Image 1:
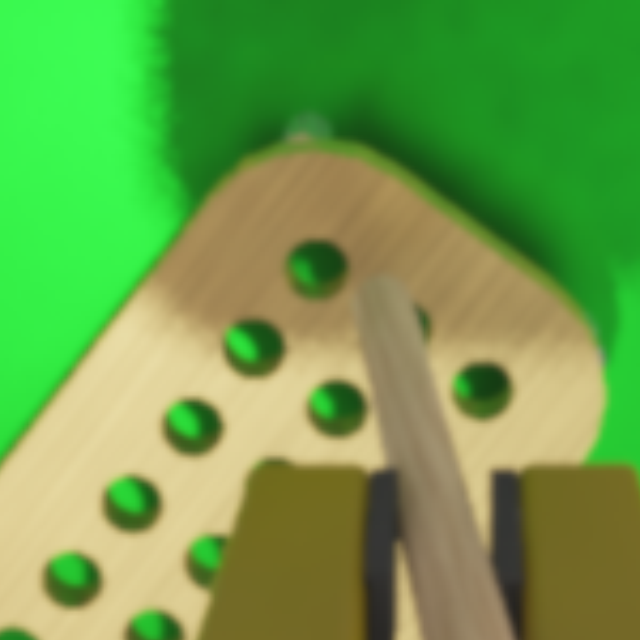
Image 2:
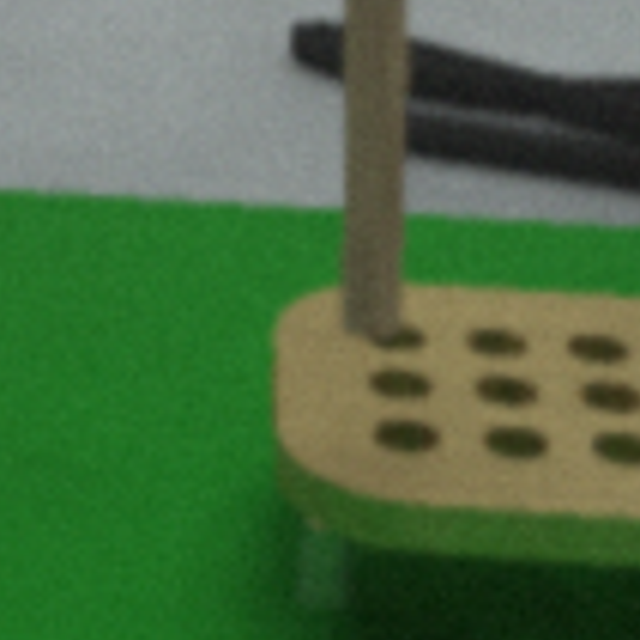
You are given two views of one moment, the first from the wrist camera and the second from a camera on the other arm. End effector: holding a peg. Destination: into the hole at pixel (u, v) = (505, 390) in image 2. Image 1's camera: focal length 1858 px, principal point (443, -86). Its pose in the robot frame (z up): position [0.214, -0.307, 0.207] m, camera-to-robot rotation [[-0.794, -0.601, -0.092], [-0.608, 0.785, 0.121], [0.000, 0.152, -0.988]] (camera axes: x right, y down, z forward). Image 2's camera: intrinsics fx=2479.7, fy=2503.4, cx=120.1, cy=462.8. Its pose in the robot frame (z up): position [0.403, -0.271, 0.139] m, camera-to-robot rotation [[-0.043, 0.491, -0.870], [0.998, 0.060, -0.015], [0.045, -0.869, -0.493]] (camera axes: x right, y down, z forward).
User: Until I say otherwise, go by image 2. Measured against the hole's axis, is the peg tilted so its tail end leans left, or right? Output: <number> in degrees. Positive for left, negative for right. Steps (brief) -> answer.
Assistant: Tip at (371, 327)
30 mm back along its center line: (375, 31)
If it were straight, that would be at (401, 40)
The difference has a component of 27.8 px left
At about 10.56 px/mm, that's 27.8 / 10.56 = 2.6 mm
Its tail end leans asin(2.6 / 30) = 5° that way, so its tip points right
=> +5
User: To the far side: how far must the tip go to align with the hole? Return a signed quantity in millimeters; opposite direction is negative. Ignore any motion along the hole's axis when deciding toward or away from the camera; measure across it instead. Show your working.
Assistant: Image 2: tip at (371, 327), hole at (505, 390)
Image 1: tip at (381, 303), hole at (337, 409)
Let g be the gap along the axis, d the offset away from image 2's camera, and s the offset to the right in image 2
s ≈ -14.3 mm
In image 2 it looks 4.5 mm out along the axis: 0.89 g + 0.45 d + 0.01 s = 4.5
In image 1 it looks 3.0 mm across the axis (right is positive): 0.8 d - 0.6 s = 3.0
Solving: g = 8.7 mm, d = -7.0 mm
=> +7.0
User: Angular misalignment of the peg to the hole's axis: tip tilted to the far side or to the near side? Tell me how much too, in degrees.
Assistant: near side, 5°
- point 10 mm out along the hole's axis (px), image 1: (331, 450)
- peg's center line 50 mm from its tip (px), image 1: (441, 542)
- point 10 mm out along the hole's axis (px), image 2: (517, 303)
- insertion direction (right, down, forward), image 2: [-0.04, 0.87, 0.49]
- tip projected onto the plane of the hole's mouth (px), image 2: (363, 405)
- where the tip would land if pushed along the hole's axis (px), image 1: (384, 273)
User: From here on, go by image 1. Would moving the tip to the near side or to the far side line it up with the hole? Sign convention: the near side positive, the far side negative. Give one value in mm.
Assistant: -15.5
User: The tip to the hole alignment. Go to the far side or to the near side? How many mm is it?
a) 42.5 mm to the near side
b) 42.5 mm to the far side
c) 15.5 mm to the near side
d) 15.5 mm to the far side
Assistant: d
